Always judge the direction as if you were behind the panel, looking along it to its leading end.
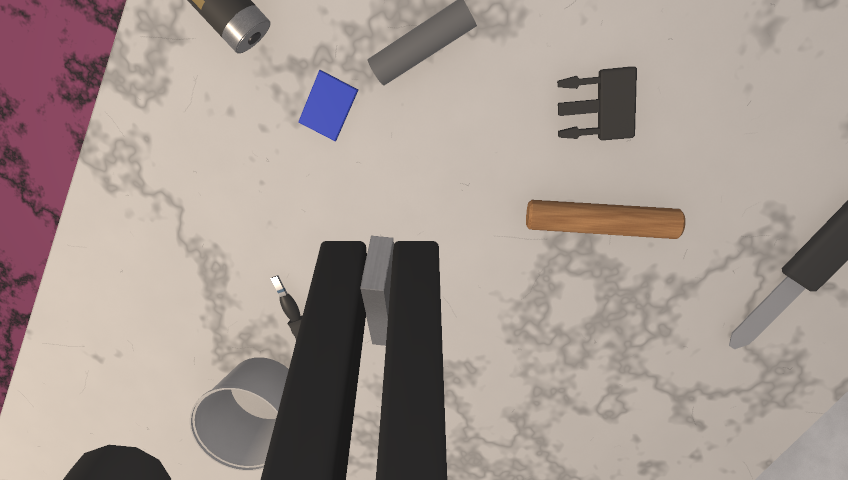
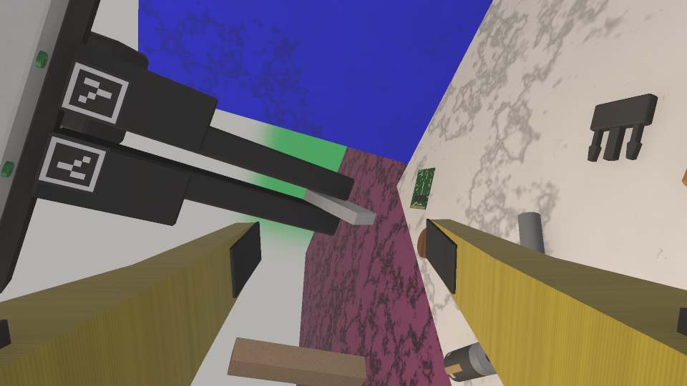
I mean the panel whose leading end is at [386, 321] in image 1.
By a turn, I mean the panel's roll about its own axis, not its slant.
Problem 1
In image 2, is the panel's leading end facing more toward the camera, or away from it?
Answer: toward
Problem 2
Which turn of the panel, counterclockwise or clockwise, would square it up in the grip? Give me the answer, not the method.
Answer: counterclockwise
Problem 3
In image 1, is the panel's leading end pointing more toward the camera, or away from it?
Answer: away
